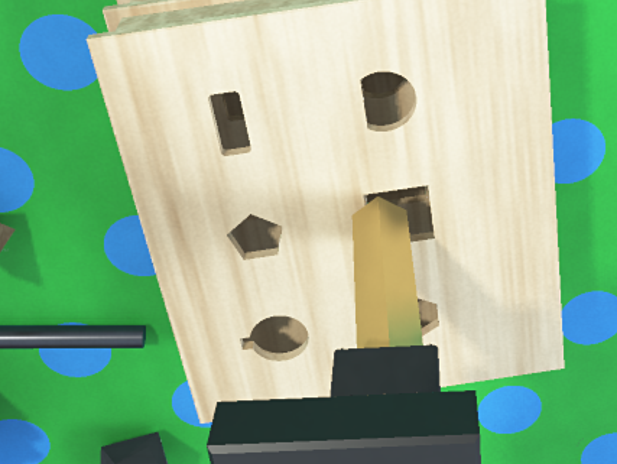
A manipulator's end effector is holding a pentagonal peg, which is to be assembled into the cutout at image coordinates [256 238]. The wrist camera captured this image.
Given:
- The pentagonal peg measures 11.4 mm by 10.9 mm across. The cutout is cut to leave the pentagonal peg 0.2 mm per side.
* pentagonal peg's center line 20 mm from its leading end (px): x=384, y=282
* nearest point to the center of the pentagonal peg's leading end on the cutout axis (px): x=256, y=239
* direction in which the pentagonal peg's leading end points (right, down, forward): [-0.06, -0.46, 0.88]
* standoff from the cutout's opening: 0 mm
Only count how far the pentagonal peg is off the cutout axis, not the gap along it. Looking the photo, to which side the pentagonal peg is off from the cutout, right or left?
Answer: Right
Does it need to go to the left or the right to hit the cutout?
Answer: left
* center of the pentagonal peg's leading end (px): x=379, y=219
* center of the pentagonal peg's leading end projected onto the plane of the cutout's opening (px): x=379, y=218
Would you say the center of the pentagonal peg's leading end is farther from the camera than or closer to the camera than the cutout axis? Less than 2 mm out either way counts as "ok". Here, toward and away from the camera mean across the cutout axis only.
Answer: closer
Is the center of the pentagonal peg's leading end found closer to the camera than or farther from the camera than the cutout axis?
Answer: closer
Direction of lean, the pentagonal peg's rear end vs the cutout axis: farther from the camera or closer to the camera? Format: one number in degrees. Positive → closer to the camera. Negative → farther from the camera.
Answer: -2
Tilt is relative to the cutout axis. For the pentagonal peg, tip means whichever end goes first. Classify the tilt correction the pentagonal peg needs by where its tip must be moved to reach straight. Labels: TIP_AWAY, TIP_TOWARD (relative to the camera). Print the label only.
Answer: TIP_AWAY
